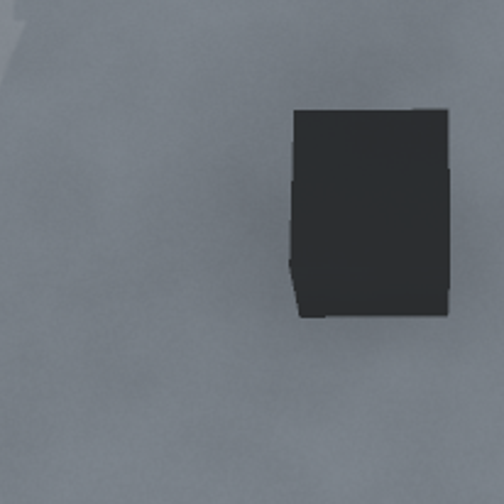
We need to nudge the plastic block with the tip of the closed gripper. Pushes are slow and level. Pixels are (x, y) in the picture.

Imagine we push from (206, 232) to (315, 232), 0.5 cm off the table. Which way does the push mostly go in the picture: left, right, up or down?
right

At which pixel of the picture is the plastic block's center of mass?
(372, 215)

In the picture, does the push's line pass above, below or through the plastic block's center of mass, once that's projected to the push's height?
Through it

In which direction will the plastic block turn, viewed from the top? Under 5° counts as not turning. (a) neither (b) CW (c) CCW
a
